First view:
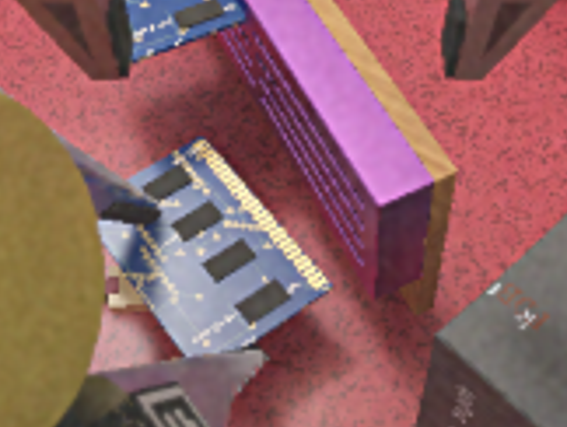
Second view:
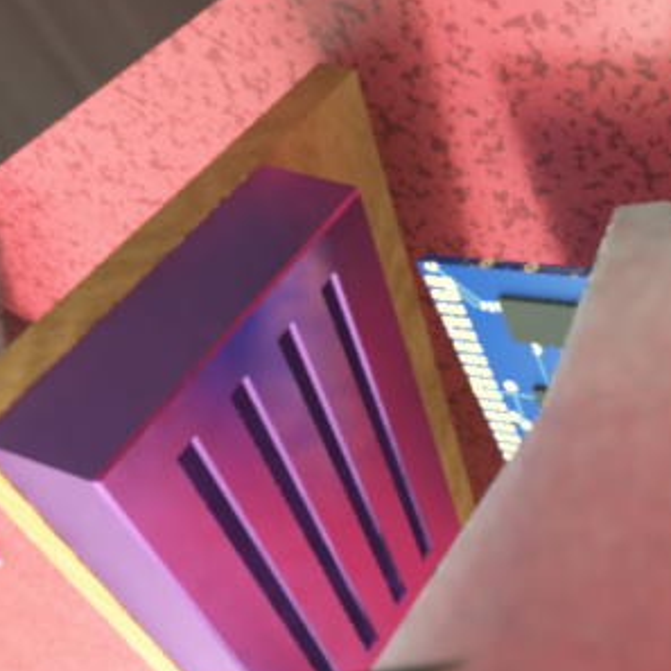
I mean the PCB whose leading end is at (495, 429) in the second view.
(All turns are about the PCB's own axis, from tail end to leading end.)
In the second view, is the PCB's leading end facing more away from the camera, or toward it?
away
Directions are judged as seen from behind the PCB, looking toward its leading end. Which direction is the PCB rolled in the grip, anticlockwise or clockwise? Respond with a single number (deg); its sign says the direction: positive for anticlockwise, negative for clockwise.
13
